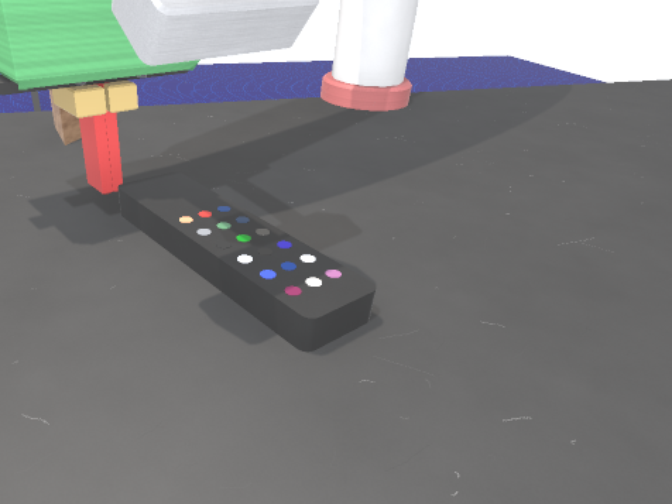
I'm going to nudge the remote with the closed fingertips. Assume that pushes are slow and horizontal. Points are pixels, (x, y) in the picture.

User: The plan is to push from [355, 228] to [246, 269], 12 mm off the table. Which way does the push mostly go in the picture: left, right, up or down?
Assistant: left

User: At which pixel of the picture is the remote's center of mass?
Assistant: [228, 244]

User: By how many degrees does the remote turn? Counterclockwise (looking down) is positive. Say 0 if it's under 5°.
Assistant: -25
